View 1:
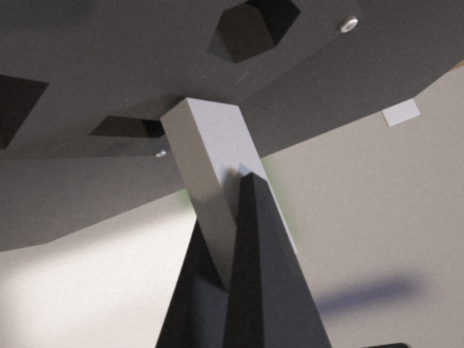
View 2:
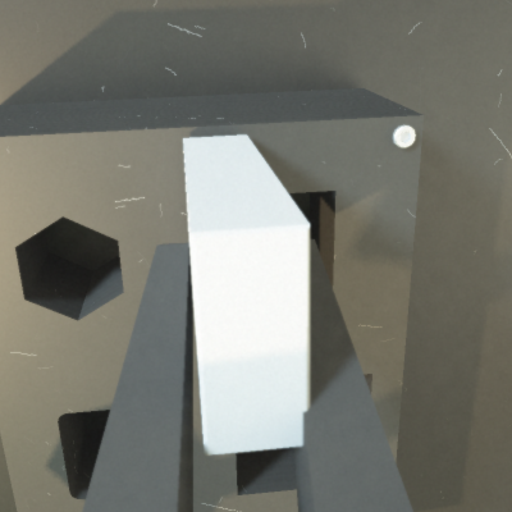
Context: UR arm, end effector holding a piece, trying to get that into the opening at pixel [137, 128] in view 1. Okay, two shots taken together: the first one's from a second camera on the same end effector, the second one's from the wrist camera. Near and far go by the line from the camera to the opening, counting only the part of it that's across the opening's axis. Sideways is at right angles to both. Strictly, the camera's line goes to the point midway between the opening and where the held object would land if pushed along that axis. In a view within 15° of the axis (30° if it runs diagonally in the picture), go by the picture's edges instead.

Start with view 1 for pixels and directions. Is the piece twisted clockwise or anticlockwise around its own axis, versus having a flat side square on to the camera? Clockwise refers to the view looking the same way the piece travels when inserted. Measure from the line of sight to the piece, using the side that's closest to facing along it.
anticlockwise

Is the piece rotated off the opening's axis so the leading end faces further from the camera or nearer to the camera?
nearer

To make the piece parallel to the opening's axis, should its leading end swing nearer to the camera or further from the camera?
further

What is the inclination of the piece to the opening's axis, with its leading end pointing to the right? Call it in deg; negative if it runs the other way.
-1

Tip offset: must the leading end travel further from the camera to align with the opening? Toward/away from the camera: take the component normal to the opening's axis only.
yes

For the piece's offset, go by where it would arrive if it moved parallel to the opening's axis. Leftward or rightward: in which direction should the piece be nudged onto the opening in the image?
Leftward

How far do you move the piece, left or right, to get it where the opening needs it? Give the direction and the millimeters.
30.6 mm left

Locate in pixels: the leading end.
[202, 110]

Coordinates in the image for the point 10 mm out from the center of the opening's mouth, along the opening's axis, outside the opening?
[144, 148]

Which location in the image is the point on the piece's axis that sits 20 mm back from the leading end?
[217, 149]

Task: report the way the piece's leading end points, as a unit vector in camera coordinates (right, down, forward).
[-0.36, -0.92, 0.11]

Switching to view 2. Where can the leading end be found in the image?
[218, 203]

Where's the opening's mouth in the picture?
[304, 254]

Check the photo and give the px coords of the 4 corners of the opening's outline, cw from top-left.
[274, 194], [335, 190], [332, 309], [275, 313]

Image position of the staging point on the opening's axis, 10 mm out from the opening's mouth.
[311, 268]

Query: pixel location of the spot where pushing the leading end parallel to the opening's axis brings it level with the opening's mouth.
[217, 201]

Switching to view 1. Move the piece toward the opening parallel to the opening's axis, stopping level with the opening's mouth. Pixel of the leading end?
[200, 106]
